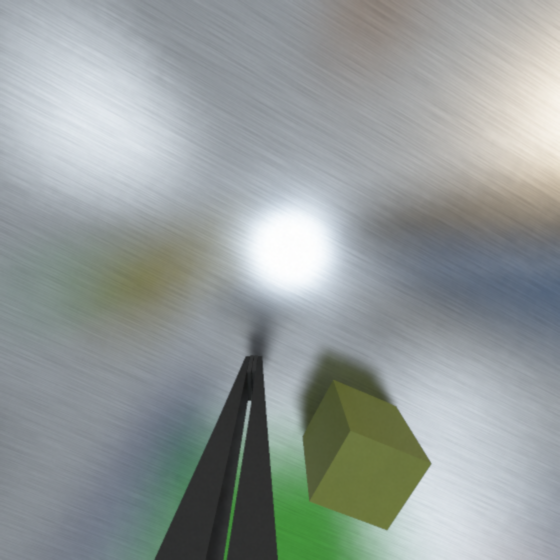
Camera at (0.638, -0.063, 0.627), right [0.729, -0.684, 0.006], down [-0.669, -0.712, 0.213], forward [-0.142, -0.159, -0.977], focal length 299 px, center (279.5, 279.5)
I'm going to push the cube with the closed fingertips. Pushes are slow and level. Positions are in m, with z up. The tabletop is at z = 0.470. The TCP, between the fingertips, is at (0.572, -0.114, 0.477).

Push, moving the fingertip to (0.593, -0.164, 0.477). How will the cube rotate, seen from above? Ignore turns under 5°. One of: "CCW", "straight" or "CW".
CW
